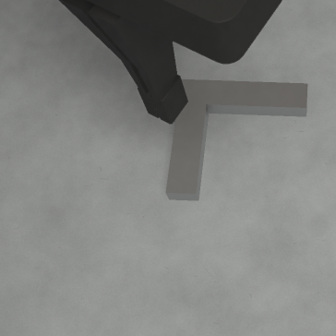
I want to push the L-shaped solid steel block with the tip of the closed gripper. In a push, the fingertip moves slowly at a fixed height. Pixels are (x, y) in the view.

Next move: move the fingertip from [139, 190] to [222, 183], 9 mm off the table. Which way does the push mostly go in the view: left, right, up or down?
right

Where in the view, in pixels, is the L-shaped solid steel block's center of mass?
[220, 120]

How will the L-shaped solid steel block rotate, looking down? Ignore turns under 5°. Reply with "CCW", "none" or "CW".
CCW
